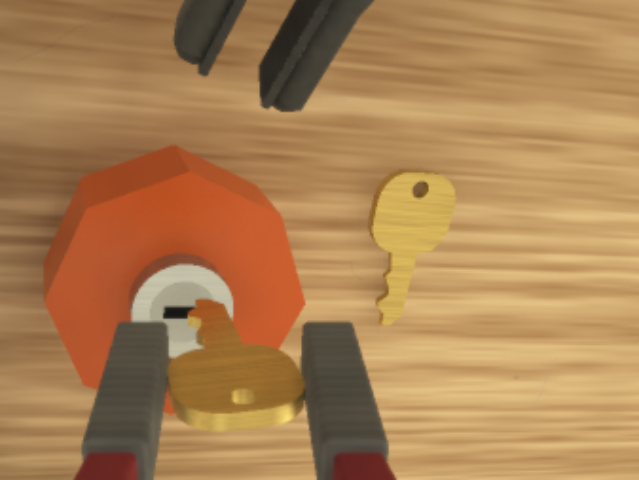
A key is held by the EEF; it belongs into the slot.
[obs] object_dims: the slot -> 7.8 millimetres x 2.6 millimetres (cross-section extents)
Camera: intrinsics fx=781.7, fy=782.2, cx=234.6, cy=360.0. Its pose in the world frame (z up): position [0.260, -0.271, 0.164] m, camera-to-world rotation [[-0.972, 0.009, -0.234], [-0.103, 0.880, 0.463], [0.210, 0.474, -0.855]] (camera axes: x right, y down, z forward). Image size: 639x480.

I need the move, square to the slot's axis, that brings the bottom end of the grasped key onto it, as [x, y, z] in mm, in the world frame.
[0.7, 7.4, 0.0]
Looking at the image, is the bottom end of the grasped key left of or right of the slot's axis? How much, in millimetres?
3.6 mm right
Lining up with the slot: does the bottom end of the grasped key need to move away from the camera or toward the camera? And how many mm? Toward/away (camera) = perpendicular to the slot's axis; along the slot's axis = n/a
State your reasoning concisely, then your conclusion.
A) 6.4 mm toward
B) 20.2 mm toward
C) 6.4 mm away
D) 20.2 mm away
Tip at (201, 303), slot at (183, 312)
Gap along the axis ≈ 12.1 mm
Pushed straight in, it lands at (190, 277)
Its miss has a component of 30.2 px toward the camera
Scale that way ≈ 4.7 px/mm
Offset = 30.2 / 4.7 = 6.4 mm
=> C
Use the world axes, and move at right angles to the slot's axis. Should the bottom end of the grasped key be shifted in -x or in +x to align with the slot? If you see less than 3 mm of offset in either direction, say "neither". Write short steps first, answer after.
Move right ≈ -3.6 mm, along [-0.92, -0.40, 0.00]
Move away from the camera ≈ 6.4 mm, along [-0.40, 0.92, 0.00]
x: -3.6 × -0.92 + 6.4 × -0.4 = 0.8 mm
=> neither
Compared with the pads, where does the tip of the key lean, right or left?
left
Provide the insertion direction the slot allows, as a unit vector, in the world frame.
[0.00, 0.00, -1.00]
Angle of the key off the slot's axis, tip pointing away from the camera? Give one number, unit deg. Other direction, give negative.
0
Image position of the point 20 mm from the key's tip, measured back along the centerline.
(223, 356)
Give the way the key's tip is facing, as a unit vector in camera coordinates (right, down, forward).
[-0.21, -0.47, 0.85]
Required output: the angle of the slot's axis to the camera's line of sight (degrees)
27
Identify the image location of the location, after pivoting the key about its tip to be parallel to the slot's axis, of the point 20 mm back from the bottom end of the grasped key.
(223, 356)
